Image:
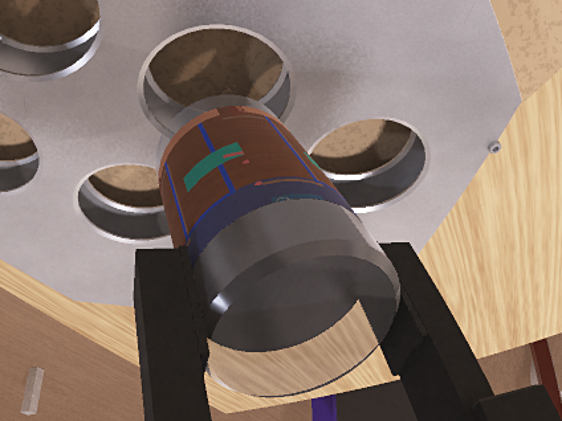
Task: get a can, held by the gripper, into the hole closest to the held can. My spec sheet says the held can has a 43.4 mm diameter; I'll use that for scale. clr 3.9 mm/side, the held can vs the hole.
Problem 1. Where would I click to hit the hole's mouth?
[217, 93]

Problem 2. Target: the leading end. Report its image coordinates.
[221, 156]

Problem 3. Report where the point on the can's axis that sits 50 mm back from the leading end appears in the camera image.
[268, 250]

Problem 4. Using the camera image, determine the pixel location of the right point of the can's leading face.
[280, 150]

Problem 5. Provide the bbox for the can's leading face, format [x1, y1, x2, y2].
[160, 98, 279, 209]

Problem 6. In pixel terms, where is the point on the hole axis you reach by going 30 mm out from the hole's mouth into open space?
[219, 153]

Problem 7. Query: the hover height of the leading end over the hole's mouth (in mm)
24.9 mm

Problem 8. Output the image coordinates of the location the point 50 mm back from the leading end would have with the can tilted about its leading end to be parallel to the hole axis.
[223, 294]

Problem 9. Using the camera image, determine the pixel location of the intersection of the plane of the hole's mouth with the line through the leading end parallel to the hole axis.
[219, 108]

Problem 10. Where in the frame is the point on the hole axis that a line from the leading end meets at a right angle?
[219, 142]

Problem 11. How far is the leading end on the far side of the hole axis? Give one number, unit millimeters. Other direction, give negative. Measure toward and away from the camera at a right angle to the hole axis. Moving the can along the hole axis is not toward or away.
6.5

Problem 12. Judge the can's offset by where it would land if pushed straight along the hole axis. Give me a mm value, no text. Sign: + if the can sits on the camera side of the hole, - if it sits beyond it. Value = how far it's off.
-6.5

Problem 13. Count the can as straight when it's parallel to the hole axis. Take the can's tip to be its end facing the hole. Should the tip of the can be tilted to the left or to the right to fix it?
The tip should be tilted to the right.

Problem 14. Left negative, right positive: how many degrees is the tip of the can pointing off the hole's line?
-12°

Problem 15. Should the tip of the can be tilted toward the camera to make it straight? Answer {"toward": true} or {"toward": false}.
{"toward": true}

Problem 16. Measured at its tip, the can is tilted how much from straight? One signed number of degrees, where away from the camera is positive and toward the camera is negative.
+17°
